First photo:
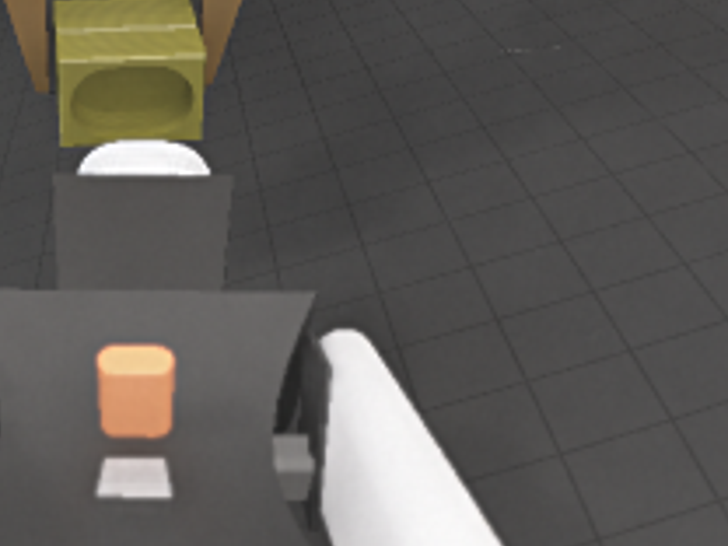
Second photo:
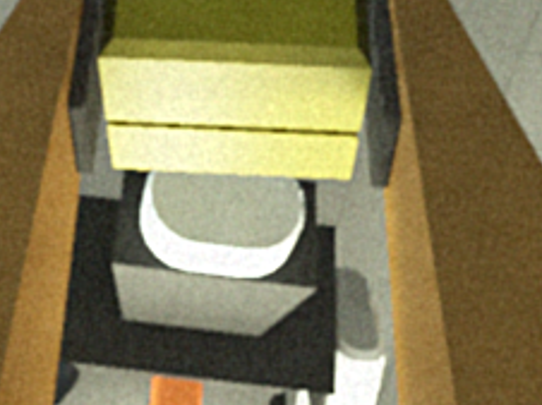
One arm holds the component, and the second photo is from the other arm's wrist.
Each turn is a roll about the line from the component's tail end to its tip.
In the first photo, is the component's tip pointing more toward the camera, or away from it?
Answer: Away
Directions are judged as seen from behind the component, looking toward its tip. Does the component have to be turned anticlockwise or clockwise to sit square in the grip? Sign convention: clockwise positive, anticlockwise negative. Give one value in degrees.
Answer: 1
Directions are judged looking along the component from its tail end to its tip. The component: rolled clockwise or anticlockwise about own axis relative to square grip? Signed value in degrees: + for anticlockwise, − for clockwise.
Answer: 1
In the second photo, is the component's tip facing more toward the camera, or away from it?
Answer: Toward
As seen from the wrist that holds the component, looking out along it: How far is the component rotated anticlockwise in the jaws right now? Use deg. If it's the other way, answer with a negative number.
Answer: 1
